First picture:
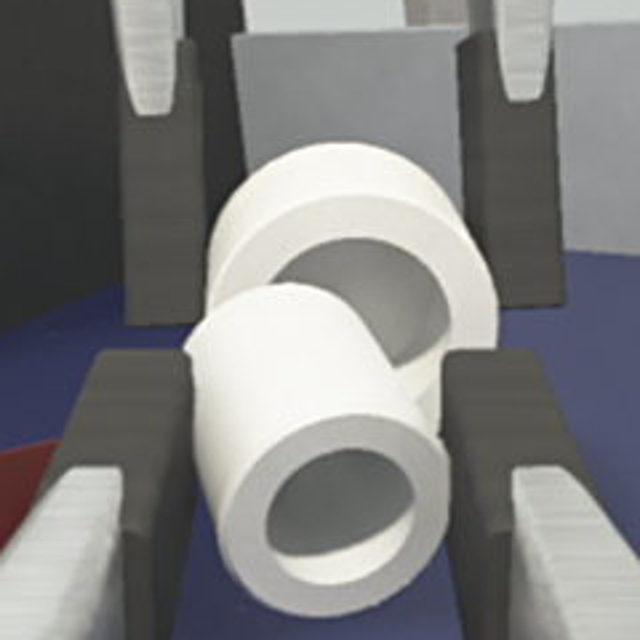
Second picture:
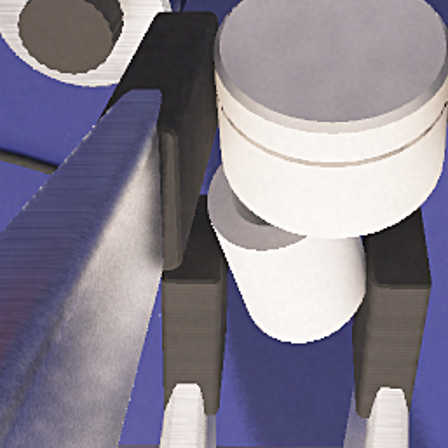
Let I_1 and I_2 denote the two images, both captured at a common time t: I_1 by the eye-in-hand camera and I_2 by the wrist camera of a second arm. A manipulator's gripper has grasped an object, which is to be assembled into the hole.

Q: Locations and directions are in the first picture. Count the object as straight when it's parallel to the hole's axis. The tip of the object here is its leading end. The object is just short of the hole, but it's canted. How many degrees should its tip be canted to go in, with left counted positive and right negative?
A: -10°

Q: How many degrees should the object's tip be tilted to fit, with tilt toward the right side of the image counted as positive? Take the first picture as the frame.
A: 10°
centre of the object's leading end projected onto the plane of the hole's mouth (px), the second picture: (272, 140)
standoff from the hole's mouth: 12 mm
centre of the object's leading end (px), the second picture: (274, 186)
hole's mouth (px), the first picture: (353, 330)

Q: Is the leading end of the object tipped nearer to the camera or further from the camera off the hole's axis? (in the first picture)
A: nearer
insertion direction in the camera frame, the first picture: [-0.07, -0.26, 0.96]
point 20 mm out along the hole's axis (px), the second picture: (332, 219)
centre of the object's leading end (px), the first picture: (276, 378)
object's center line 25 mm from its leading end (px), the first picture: (329, 491)
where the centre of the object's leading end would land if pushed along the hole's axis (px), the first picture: (272, 339)
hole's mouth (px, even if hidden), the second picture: (332, 143)
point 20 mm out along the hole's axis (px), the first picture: (369, 399)

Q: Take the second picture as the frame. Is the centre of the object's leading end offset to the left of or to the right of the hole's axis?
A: left

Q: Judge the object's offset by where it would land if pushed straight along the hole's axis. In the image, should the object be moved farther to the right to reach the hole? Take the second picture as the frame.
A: Yes
